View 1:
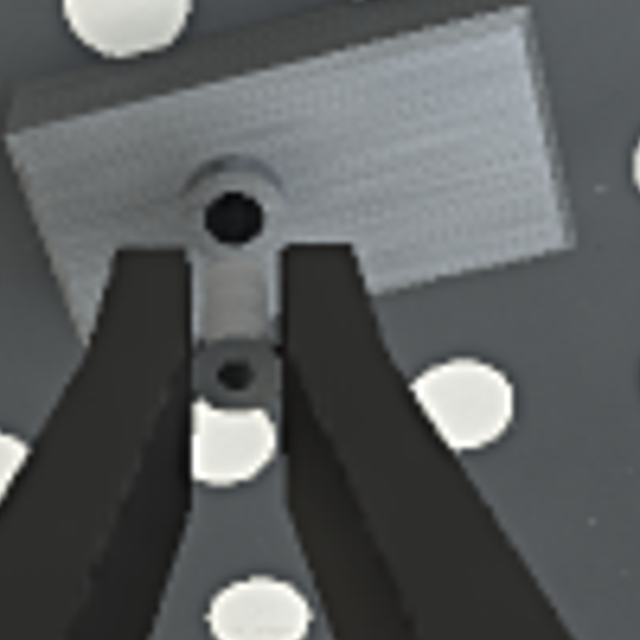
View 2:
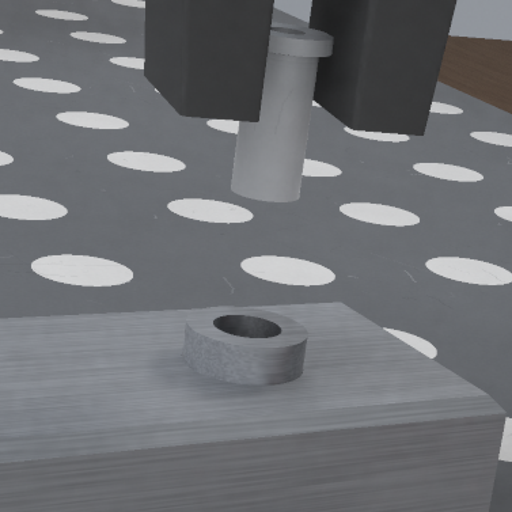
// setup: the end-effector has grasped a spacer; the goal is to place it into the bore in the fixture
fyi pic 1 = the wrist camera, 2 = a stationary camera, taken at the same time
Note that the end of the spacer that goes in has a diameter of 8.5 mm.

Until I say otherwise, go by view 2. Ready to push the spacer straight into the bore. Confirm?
Yes. It's lined up and straight, so guide it straight in.
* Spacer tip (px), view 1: (235, 285)
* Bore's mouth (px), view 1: (234, 219)
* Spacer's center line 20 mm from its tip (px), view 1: (236, 374)
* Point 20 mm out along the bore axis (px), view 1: (235, 295)
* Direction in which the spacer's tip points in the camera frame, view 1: [-0.02, -0.45, 0.89]
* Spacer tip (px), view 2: (264, 192)
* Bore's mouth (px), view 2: (247, 326)
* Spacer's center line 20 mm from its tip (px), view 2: (286, 32)
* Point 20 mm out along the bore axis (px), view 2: (267, 174)
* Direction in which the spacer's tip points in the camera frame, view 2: [-0.15, 0.94, 0.30]
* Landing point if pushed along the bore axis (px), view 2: (247, 326)
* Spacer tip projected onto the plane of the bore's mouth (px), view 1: (234, 219)
